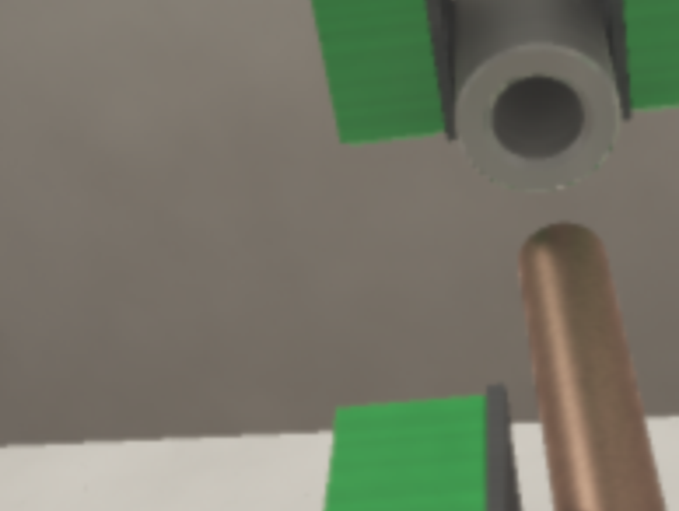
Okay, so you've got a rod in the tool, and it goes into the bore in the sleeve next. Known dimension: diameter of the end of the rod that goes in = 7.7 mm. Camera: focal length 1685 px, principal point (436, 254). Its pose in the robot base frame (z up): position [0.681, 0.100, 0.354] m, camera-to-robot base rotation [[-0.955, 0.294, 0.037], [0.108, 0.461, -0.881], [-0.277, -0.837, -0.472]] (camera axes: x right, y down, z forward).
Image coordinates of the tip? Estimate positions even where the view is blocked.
(562, 261)

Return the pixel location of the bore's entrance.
(538, 121)

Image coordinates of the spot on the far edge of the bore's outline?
(542, 162)

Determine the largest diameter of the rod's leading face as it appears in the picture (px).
90 px

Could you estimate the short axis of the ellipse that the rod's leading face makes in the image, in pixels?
76 px

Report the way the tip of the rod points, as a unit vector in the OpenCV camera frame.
[-0.04, -0.52, 0.85]

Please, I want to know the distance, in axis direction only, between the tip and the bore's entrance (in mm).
12 mm

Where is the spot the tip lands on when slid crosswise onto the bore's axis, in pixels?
(544, 185)

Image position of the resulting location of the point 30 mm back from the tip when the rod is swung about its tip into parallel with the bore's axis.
(588, 485)

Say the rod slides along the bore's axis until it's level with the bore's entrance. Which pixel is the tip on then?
(554, 195)

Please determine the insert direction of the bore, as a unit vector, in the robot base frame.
[-0.12, -0.99, 0.03]

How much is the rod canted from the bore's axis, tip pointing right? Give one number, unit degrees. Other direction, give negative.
-2.2

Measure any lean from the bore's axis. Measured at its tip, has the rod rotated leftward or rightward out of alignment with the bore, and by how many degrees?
Leftward, 2.2°

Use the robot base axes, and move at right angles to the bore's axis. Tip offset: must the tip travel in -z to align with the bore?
no

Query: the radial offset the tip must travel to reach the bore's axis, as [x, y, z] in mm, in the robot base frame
[-0.4, 0.3, 7.7]

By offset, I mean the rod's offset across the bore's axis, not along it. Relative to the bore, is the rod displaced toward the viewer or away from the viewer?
Away from the viewer

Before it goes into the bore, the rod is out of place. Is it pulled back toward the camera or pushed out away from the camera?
Pushed out
